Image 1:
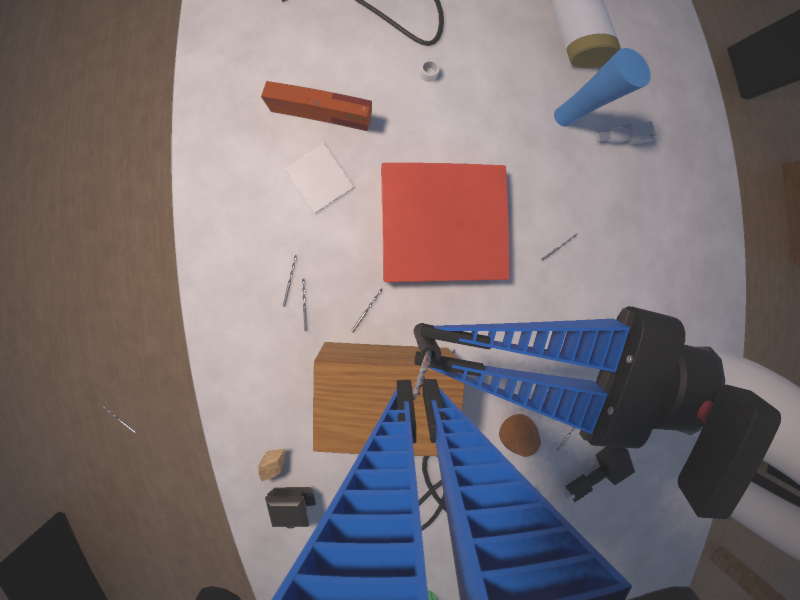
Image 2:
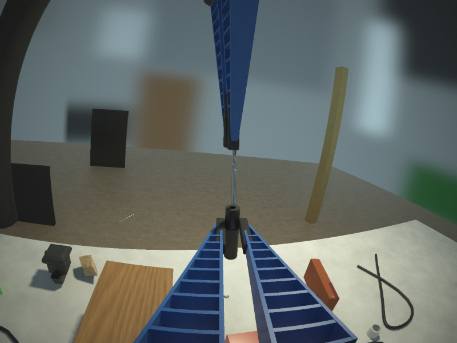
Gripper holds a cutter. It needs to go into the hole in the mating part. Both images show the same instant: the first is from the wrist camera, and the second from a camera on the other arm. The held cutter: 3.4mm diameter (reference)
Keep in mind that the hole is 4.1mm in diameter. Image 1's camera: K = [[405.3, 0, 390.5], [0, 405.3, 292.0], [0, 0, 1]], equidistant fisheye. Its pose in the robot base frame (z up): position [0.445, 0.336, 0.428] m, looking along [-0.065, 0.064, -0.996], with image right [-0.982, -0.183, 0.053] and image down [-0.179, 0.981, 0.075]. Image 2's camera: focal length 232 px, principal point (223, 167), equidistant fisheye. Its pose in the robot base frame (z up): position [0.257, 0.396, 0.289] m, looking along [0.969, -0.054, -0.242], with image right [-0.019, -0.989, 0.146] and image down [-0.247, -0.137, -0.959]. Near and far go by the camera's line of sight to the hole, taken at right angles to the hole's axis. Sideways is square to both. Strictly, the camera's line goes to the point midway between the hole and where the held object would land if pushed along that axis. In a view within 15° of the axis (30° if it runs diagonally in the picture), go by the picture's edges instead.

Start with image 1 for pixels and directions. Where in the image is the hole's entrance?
(431, 354)
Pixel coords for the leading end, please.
(428, 353)
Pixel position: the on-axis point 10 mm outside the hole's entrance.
(434, 361)
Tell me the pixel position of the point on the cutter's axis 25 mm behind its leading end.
(423, 370)
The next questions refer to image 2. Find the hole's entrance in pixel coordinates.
(232, 207)
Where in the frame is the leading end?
(233, 204)
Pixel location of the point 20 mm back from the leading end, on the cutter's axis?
(234, 176)
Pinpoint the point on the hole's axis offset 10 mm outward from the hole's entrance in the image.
(233, 194)
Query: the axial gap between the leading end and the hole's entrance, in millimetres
1.4
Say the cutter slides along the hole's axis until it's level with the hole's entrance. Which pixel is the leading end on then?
(233, 206)
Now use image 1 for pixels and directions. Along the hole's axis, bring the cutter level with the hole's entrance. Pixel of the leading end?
(428, 352)
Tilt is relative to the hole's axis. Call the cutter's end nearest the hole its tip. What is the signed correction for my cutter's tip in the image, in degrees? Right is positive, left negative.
-12°
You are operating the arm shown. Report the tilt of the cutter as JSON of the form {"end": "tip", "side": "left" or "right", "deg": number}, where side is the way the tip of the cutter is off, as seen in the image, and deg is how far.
{"end": "tip", "side": "right", "deg": 12}
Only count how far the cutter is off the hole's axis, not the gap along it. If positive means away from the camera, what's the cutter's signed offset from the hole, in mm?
-1.7 mm
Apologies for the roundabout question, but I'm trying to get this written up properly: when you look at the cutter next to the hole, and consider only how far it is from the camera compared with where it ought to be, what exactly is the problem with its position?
It's too close to the camera
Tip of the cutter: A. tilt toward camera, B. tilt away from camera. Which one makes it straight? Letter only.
A
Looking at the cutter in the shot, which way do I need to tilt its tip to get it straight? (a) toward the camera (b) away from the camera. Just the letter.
a
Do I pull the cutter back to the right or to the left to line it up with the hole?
right
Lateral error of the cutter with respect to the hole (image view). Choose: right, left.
Left
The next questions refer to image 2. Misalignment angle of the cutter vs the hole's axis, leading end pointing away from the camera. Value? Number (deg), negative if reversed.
-14
